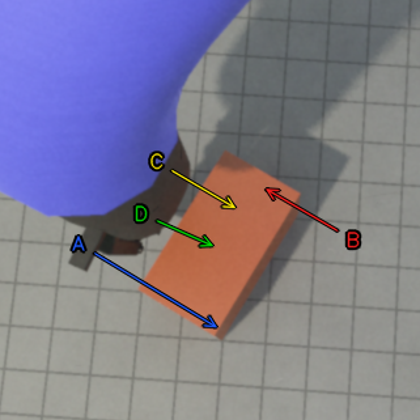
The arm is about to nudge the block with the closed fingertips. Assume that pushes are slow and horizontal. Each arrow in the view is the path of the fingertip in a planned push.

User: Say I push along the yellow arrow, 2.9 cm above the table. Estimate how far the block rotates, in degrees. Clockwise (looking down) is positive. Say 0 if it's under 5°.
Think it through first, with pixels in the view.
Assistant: The push goes from [171, 170] to [234, 207].
In the view, it goes mostly right.
The center of mass is at [223, 248].
The push's line passes above the center of mass.
Pushing right, above the center of mass, turns it clockwise.
Answer: 20
